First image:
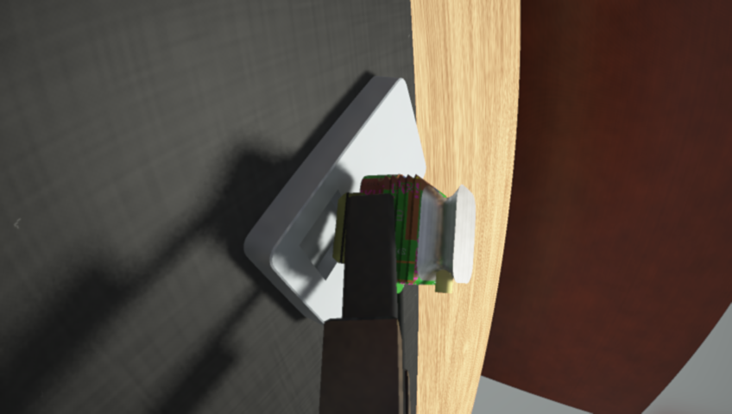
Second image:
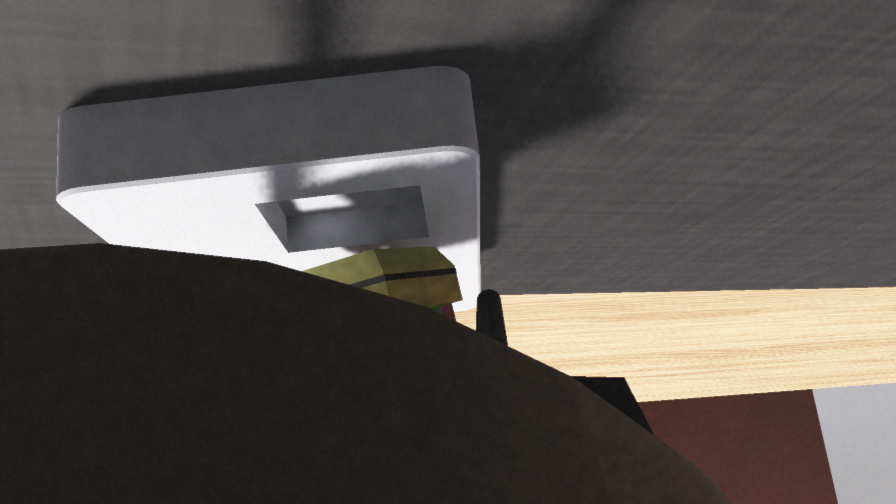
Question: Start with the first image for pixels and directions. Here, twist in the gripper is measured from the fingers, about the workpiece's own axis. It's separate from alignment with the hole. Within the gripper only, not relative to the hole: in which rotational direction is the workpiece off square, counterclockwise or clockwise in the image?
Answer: Counterclockwise
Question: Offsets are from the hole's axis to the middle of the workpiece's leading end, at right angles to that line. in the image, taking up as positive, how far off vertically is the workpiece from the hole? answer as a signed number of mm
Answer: +3.4 mm
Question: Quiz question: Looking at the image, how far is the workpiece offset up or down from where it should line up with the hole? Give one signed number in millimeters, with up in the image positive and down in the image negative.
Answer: +3.4 mm
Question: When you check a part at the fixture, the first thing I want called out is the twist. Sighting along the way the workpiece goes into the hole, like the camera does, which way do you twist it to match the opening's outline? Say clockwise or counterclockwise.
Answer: clockwise
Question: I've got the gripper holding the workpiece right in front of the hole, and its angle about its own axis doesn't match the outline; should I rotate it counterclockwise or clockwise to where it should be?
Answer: Rotate it 28° clockwise.
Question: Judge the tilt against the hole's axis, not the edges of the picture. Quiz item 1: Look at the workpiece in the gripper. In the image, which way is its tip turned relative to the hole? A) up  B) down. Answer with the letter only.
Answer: B
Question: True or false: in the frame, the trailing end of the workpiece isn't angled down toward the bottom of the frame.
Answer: True
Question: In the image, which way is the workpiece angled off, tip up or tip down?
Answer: Tip down
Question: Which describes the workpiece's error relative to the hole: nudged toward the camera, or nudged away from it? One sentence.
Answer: It's nudged away from the camera.
